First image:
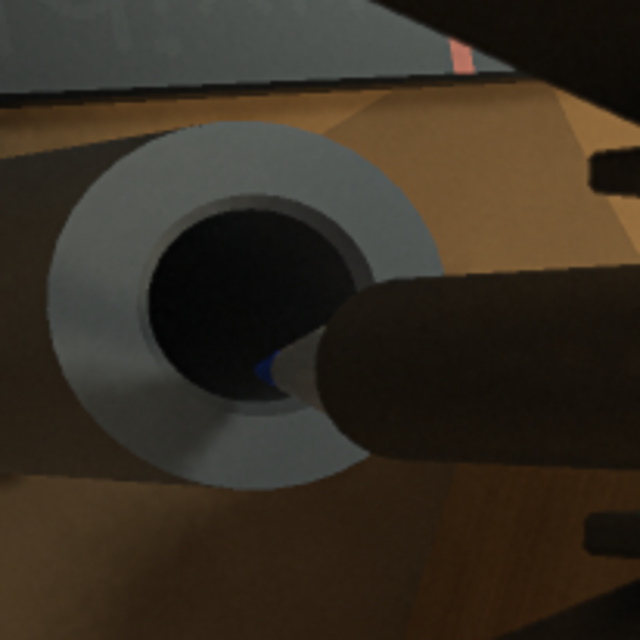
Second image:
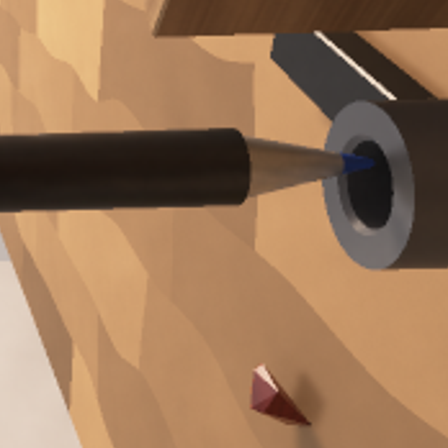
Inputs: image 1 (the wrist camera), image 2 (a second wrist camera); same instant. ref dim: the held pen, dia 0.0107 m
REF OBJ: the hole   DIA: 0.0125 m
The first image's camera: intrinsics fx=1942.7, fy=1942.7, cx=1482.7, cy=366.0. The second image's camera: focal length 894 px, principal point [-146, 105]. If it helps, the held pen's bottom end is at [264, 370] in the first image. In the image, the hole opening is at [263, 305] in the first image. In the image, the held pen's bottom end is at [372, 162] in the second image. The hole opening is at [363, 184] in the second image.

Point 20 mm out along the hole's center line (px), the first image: [423, 297]
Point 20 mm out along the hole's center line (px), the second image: [219, 189]
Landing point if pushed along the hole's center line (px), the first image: [263, 370]
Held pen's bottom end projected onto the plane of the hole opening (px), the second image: [373, 162]
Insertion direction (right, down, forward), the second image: [1.00, -0.03, -0.02]
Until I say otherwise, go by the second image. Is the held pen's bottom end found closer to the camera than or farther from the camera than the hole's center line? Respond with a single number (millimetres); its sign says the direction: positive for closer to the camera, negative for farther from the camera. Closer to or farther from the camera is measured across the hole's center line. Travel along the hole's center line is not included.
2.9
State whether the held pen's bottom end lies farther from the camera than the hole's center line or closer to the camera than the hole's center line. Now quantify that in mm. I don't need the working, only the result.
Closer, 2.9 mm
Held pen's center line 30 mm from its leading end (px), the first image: [516, 368]
